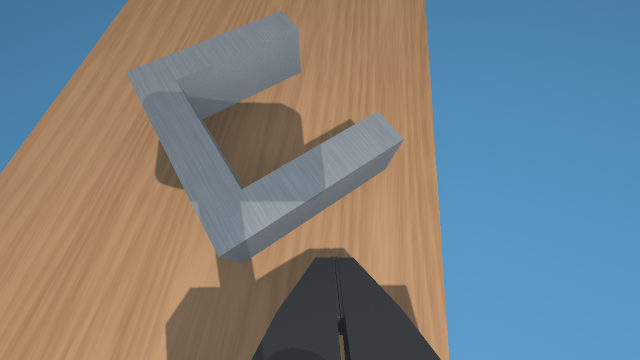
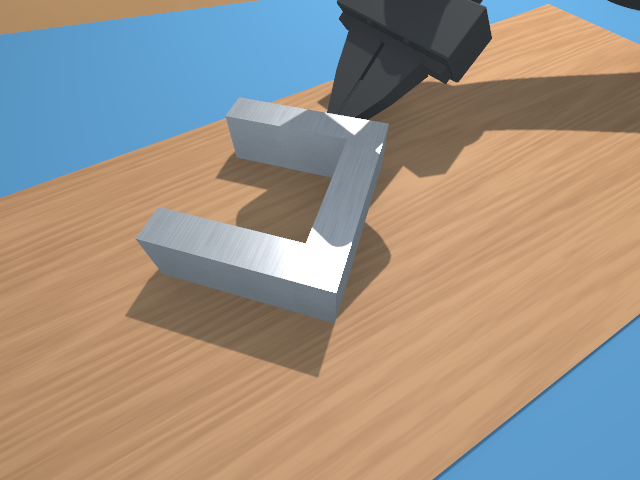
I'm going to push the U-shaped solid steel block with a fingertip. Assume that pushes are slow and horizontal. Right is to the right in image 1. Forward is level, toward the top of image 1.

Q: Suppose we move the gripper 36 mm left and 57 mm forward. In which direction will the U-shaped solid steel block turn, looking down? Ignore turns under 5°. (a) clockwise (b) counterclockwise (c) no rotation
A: c
